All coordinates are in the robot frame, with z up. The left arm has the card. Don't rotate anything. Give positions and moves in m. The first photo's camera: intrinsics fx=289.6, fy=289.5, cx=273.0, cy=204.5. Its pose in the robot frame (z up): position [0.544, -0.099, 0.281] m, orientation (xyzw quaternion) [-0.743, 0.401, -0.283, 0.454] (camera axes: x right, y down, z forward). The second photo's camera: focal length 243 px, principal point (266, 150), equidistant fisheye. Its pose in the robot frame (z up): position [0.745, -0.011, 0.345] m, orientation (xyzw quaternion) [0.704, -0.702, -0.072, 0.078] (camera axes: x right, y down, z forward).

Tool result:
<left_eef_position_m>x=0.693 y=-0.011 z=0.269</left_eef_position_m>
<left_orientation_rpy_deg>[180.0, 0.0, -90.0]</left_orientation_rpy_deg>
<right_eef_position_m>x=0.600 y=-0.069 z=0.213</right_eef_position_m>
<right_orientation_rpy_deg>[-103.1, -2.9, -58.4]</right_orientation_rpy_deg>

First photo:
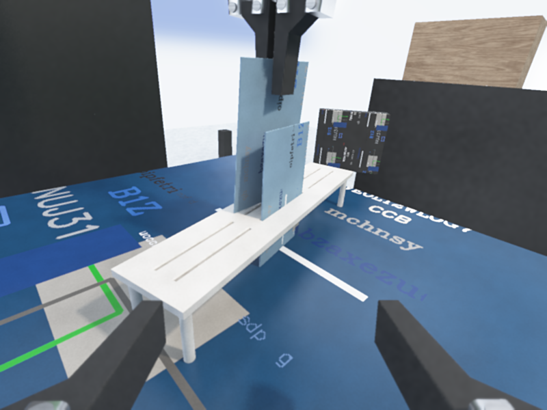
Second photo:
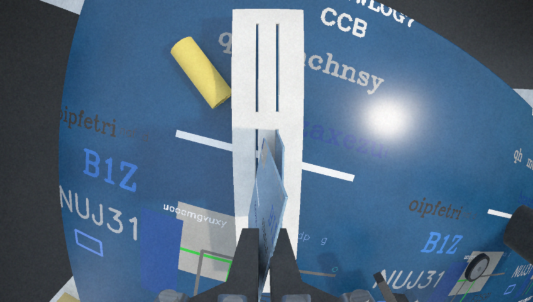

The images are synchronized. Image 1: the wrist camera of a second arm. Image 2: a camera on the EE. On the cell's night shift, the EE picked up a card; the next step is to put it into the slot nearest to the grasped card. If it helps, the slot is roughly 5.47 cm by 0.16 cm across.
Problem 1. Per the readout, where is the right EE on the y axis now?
-0.069
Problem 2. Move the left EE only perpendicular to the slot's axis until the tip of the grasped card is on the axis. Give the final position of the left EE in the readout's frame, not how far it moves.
x=0.697 y=-0.012 z=0.269
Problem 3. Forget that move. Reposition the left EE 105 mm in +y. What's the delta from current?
x=0.000 y=0.105 z=0.000
